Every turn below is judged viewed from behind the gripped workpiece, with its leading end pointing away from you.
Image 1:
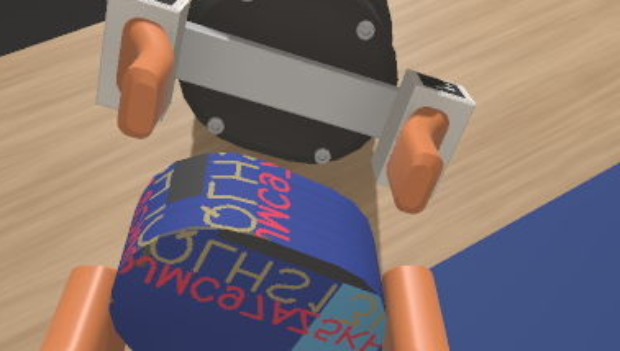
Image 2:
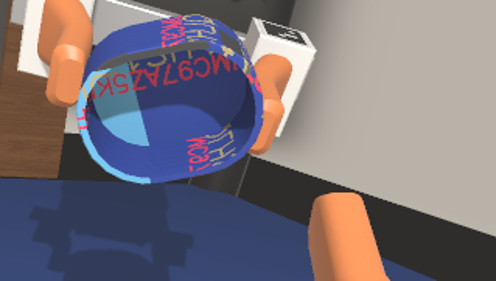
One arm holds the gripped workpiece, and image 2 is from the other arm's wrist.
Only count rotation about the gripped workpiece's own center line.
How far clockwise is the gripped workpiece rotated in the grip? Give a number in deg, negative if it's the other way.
27
